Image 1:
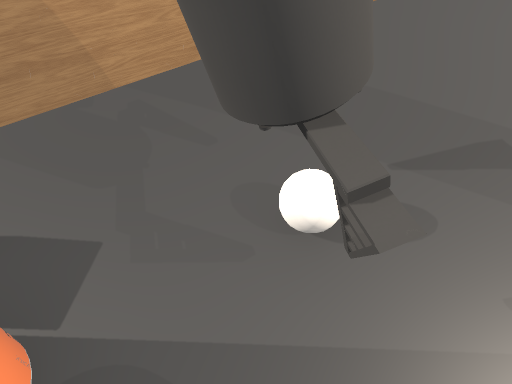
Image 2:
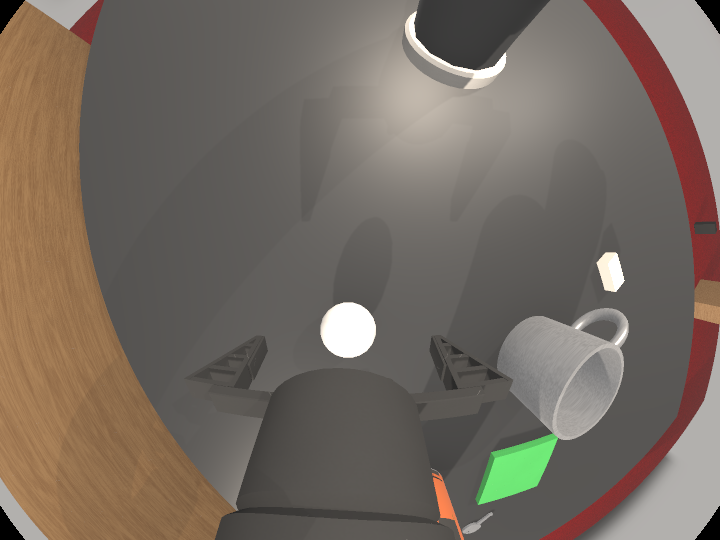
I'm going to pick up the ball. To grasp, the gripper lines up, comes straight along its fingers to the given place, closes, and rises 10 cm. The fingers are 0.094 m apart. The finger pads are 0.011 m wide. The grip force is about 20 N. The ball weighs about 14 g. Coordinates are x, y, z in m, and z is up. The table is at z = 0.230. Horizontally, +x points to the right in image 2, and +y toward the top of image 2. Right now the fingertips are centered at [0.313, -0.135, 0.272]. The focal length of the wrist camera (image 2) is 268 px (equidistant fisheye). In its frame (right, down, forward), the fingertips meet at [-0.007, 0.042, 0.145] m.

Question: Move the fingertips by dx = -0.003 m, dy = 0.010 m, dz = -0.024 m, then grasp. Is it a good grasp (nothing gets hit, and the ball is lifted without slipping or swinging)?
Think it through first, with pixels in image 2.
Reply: Open fingertips: [273, 317] and [417, 316]
Their height above the table: 0.017 m
Way in: clear.
The fingers overlap it by 0.020 m from their tips.
Width at the pads: 0.034 m
Once gripped, the pads press on it head-on.
Weight: about 14 g
Center of mass: [348, 330]
The pads can hold that.
Answer: Yes

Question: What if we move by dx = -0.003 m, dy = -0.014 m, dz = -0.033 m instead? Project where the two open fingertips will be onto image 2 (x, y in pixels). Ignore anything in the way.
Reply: [279, 345] and [413, 345]

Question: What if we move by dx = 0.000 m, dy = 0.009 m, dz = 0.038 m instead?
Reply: [237, 352] and [453, 353]

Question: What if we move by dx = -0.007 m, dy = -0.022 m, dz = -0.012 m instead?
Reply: [265, 367] and [412, 368]

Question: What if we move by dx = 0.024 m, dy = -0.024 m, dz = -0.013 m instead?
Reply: [312, 373] and [457, 368]

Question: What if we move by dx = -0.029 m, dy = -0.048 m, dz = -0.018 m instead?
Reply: [244, 393] and [376, 400]

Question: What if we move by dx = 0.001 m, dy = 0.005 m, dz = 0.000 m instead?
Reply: [267, 335] and [432, 334]

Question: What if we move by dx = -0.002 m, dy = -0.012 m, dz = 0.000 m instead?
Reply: [264, 361] and [424, 362]
